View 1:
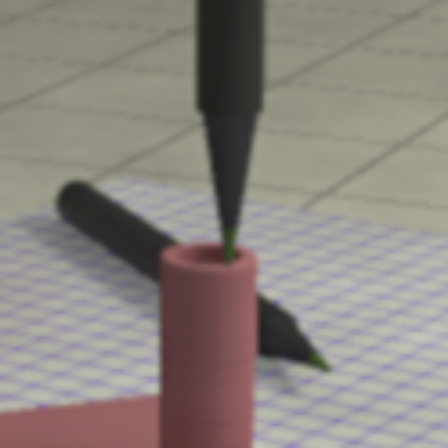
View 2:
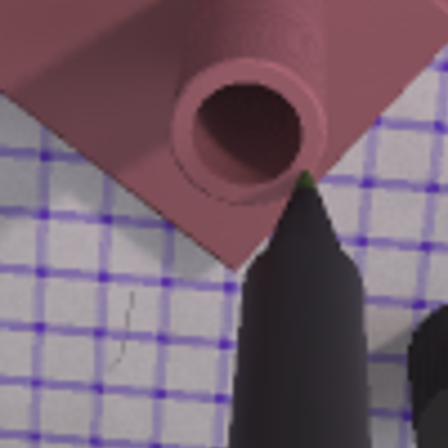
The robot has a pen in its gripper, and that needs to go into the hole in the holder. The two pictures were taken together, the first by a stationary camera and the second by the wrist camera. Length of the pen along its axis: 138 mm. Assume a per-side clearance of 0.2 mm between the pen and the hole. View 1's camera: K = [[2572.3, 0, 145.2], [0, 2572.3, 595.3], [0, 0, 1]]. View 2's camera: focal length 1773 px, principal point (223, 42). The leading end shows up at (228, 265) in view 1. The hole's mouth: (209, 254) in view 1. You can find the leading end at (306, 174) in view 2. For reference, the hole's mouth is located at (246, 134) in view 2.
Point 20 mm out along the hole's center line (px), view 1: (210, 132)
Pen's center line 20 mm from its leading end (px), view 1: (229, 141)
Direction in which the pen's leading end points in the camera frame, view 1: [0.01, 0.91, 0.41]
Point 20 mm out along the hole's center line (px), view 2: (237, 217)
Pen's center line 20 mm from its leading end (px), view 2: (303, 266)
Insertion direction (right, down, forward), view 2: [0.05, -0.32, 0.95]
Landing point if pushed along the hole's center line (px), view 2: (306, 174)
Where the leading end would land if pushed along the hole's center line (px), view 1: (228, 266)
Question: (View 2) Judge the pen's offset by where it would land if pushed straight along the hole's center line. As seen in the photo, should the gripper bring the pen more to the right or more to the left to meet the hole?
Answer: It should bring it more to the left.
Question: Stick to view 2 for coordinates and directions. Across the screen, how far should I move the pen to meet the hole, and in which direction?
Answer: 6 mm to the left
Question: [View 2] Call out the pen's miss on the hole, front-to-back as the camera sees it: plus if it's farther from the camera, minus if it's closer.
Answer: +4 mm
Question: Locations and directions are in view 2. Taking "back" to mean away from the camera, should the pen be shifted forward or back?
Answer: forward
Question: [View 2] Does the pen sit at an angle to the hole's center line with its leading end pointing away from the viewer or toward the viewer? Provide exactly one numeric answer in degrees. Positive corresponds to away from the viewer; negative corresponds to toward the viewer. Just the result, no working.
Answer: -1
